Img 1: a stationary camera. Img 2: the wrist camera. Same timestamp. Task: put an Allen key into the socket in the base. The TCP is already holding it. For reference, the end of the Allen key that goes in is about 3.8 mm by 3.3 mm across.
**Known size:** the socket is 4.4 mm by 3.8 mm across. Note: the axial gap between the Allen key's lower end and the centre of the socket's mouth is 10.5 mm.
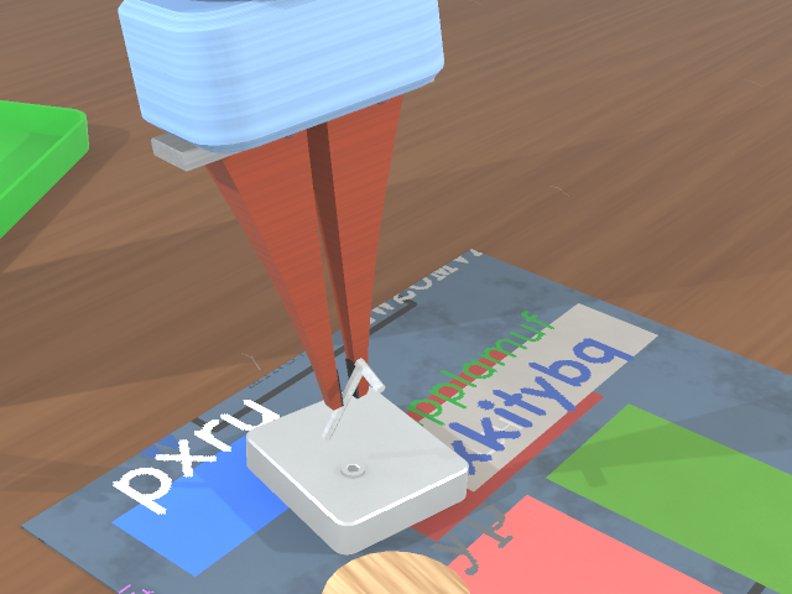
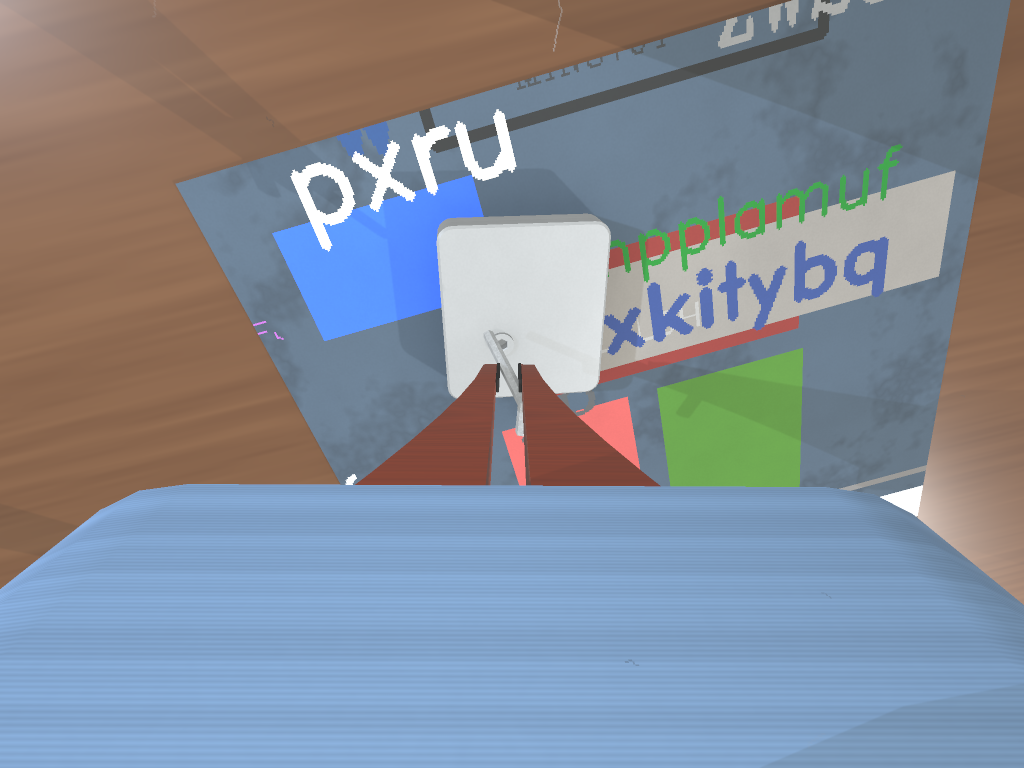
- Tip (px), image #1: (326, 437)
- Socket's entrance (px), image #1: (352, 467)
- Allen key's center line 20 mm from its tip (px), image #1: (346, 397)
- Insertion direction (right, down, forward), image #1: [-0.04, 0.86, 0.51]
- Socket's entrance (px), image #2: (501, 345)
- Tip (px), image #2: (488, 333)
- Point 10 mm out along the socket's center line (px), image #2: (504, 356)
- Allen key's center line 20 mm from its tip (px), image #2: (507, 371)
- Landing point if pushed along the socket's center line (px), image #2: (485, 322)
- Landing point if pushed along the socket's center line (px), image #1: (325, 460)

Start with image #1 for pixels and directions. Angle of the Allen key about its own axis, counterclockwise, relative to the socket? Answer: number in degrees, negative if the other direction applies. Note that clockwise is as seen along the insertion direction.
-1

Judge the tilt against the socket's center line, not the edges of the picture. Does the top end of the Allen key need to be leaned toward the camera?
No

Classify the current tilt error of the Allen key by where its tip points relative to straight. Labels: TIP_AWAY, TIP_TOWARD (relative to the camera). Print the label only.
TIP_AWAY

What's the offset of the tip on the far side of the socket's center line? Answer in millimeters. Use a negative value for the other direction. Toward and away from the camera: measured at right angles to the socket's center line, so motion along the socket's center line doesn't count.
4

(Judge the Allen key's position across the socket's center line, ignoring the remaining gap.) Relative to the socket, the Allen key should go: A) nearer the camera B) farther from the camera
A

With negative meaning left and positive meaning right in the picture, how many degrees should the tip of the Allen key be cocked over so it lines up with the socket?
20°

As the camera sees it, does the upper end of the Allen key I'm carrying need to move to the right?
No

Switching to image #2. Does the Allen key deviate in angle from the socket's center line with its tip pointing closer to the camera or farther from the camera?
Closer
